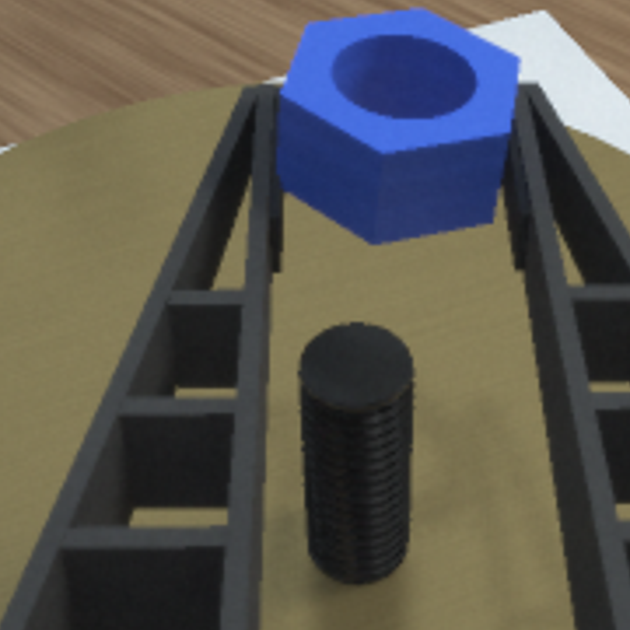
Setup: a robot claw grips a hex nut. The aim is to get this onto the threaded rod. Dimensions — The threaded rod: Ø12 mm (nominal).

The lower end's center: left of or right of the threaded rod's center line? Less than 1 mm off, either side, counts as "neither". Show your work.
Lower end at (392, 167), threaded rod at (355, 362)
Gap along the axis ≈ 24.9 mm
Pushed straight on, it lands at (391, 353)
Its miss has a component of 35.1 px right
Scale that way ≈ 9.86 px/mm
Offset = 35.1 / 9.86 = 3.6 mm
So: Right
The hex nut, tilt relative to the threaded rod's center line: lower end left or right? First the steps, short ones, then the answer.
Lower end at (392, 167)
10 mm back along its center line: (403, 77)
If it were straight, that would be at (393, 79)
The difference has a component of 10.0 px right
At about 11.7 px/mm, that's 10.0 / 11.7 = 0.9 mm
Its back end leans asin(0.9 / 10) = 5° that way, so its lower end points left
So: Left
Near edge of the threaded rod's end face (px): (355, 406)
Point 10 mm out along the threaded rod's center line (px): (355, 293)
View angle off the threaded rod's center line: 41°
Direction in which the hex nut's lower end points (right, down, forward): [-0.07, 0.78, 0.62]
